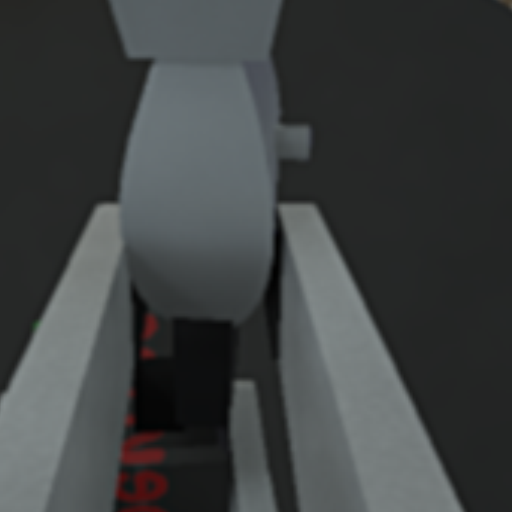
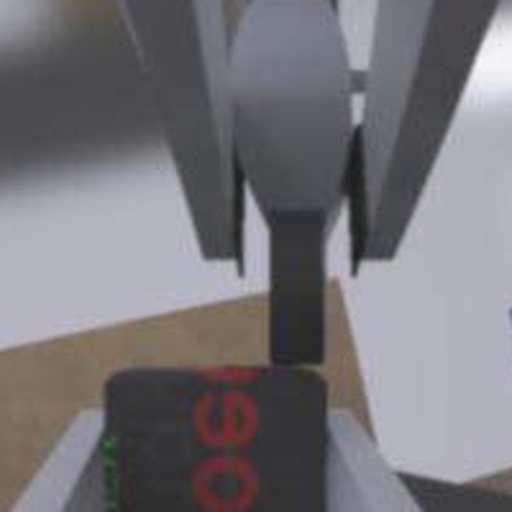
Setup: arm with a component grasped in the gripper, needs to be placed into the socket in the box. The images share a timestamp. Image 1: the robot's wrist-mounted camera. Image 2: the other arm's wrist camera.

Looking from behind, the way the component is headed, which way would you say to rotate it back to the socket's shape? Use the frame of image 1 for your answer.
Counterclockwise.
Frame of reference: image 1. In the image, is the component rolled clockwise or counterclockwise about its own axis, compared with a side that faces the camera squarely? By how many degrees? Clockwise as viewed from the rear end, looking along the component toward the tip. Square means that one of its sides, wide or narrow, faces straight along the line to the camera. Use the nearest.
6° clockwise
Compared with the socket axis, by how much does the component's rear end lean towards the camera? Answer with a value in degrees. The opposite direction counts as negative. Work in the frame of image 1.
0
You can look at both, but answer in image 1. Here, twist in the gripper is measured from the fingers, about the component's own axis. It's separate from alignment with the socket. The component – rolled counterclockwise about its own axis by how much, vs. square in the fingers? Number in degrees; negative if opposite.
-6
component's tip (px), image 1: x=208, y=389
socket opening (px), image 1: x=159, y=393
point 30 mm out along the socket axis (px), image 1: x=148, y=227
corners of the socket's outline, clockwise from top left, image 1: x=131, y=358, x=182, y=355, x=189, y=431, x=133, y=434
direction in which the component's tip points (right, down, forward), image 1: [0.03, 0.83, 0.56]
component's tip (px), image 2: x=301, y=364
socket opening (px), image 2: x=250, y=367
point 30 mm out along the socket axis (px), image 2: x=248, y=162
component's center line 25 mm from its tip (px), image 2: x=298, y=192
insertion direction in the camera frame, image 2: [0.01, 1.00, 0.04]
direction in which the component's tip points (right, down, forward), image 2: [0.01, 1.00, 0.04]
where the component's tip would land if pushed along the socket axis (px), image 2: x=301, y=367
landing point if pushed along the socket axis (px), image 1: x=208, y=392
